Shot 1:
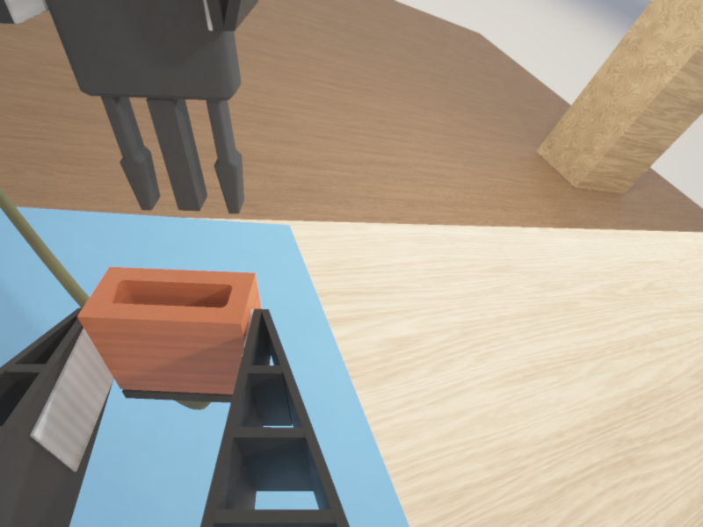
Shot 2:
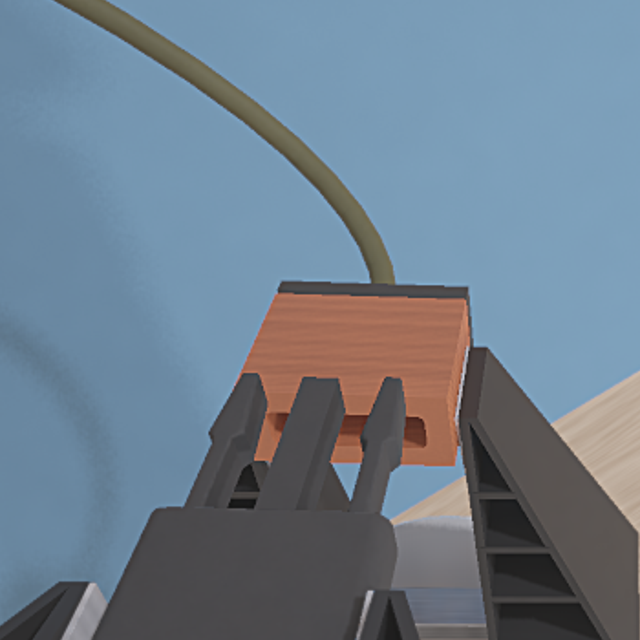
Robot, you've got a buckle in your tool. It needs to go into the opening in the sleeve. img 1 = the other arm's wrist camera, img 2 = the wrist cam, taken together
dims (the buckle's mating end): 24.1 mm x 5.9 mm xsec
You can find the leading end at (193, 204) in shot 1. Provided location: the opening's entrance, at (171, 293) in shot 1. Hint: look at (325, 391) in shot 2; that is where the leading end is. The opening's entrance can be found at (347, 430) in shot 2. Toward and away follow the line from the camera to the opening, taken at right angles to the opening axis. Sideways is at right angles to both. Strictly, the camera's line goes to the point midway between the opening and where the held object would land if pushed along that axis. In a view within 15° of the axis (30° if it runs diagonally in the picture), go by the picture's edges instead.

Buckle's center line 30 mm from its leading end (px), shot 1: (157, 66)
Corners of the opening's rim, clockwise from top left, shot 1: (119, 279), (233, 284), (225, 308), (105, 302)
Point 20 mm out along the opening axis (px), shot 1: (143, 217)
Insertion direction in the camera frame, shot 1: [-0.02, 0.74, 0.67]
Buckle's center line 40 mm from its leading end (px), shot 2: (245, 628)
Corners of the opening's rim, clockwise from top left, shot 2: (263, 412), (423, 416), (428, 448), (273, 443)
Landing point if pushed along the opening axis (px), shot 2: (341, 343)
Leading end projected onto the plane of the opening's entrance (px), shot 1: (203, 242)

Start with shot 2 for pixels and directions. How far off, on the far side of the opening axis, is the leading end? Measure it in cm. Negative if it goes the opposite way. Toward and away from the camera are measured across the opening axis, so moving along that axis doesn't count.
-1.68

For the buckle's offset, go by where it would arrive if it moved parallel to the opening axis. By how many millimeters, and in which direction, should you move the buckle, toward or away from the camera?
16.8 mm away from the camera

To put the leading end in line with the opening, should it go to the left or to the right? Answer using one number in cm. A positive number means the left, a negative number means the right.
-0.47

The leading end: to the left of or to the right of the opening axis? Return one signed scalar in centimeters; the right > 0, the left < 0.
-0.47

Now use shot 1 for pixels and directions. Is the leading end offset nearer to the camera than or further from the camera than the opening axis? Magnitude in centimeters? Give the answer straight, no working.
Further, 1.44 cm

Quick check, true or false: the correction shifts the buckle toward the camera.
True
